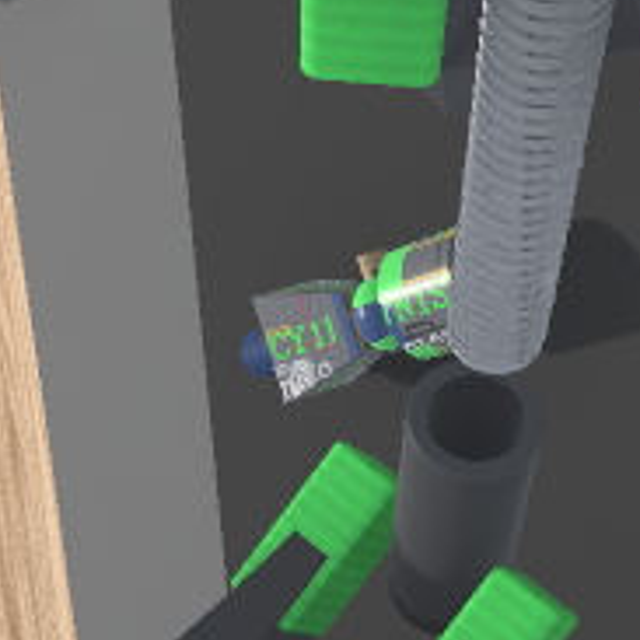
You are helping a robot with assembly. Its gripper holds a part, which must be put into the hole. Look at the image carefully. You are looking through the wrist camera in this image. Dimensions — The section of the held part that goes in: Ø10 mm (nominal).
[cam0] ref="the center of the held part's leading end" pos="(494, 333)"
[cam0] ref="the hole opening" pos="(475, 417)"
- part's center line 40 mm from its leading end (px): (537, 67)
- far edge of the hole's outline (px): (482, 375)
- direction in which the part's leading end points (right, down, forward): [-0.02, 0.47, 0.88]
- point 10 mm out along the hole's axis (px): (483, 373)
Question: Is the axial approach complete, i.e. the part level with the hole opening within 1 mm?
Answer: no
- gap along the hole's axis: 29.8 mm
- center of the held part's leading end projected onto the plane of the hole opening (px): (469, 472)
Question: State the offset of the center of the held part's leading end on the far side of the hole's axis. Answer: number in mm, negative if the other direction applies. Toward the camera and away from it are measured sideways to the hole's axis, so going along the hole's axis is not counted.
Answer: -7.1
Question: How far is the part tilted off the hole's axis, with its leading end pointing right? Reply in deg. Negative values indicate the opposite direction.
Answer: 1
